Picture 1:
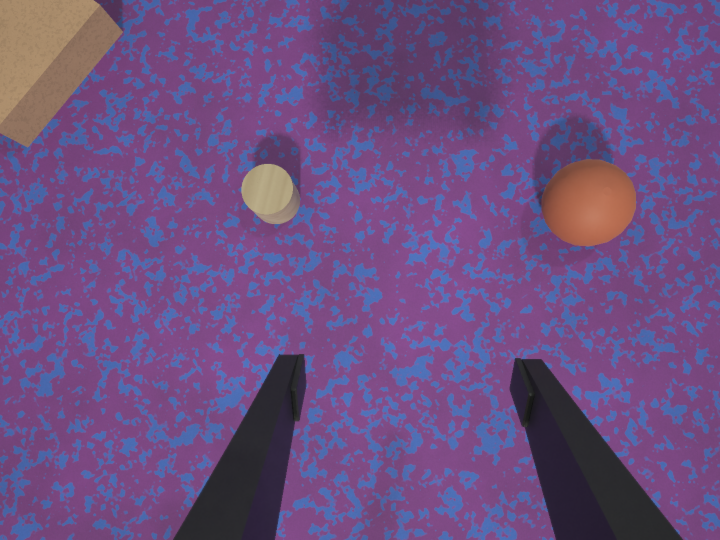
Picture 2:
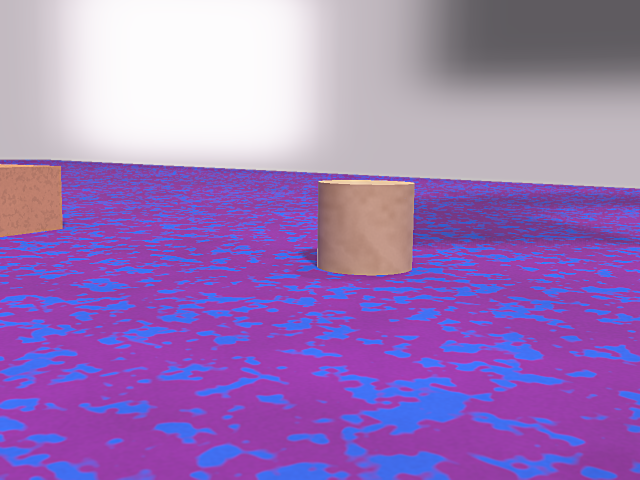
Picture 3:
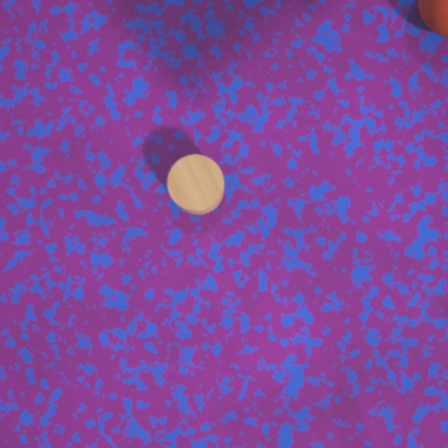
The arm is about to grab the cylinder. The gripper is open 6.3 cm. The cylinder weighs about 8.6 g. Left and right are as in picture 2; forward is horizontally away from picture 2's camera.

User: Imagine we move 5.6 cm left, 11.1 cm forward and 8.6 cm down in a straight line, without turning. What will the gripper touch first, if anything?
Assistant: Nothing
